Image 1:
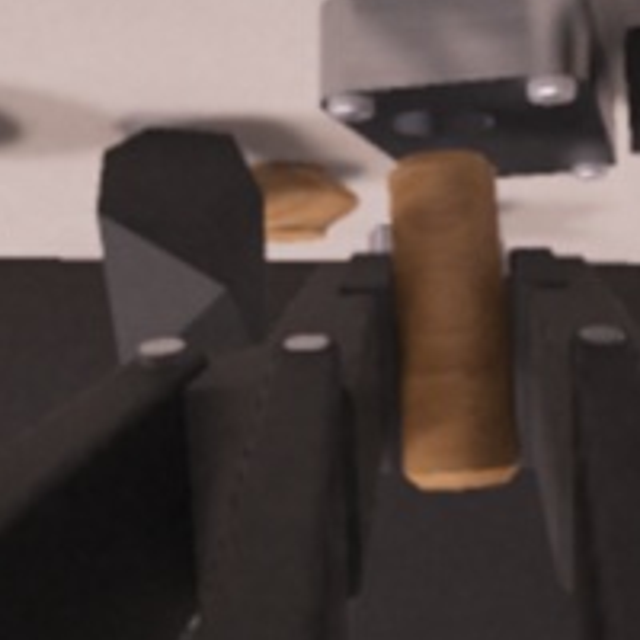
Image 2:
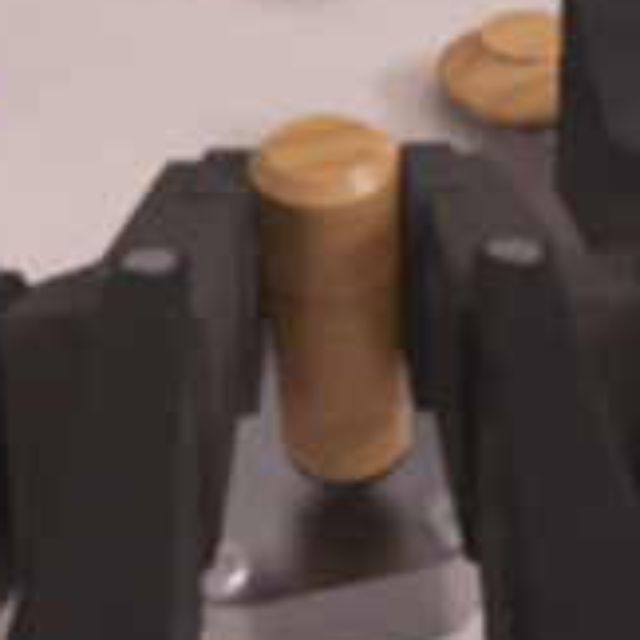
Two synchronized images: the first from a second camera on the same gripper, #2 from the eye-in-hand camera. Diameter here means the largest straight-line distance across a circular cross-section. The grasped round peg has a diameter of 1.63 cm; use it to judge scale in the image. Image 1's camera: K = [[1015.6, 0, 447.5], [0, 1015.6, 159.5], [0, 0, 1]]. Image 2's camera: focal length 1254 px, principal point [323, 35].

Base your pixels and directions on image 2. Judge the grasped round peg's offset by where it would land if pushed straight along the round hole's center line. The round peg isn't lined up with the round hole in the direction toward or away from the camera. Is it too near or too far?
Too near
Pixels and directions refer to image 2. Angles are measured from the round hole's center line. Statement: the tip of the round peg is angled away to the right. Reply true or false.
true
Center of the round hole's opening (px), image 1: [440, 123]
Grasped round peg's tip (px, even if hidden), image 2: [346, 439]
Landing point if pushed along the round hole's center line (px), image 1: [439, 112]
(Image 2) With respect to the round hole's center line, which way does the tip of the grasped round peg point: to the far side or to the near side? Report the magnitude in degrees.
Far side, 1°
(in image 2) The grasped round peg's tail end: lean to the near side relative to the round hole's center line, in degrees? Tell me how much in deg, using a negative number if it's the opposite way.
+1
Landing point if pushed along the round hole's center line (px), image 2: [347, 479]
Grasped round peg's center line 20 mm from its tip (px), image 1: [450, 294]
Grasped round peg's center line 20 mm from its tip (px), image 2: [336, 323]
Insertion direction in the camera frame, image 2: [0.03, 0.87, 0.49]
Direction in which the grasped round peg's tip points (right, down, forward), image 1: [-0.07, -0.97, 0.22]
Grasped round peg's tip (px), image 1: [440, 160]
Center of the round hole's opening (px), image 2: [345, 438]
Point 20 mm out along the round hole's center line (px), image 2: [342, 327]
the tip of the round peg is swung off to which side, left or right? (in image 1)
left
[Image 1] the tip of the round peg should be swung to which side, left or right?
right
